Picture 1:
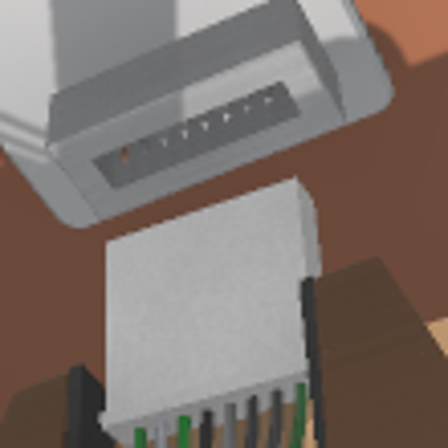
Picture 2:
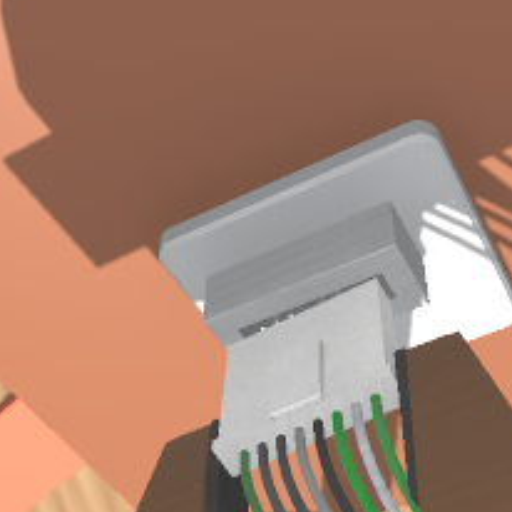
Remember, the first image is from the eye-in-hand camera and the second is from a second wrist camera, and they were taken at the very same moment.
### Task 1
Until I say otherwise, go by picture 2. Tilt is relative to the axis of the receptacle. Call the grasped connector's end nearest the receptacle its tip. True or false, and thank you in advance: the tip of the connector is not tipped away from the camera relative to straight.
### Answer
False

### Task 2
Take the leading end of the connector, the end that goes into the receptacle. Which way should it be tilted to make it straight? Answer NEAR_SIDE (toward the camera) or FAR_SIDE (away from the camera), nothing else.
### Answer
NEAR_SIDE

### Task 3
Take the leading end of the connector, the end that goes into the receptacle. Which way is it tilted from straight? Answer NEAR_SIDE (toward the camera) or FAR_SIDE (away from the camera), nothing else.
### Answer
FAR_SIDE

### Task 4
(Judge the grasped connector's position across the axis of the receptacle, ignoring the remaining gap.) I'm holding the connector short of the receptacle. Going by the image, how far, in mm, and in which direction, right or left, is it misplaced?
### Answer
1.2 mm, left

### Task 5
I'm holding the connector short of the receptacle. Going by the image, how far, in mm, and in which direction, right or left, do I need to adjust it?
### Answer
1.2 mm, right

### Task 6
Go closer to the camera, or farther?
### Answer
Farther.
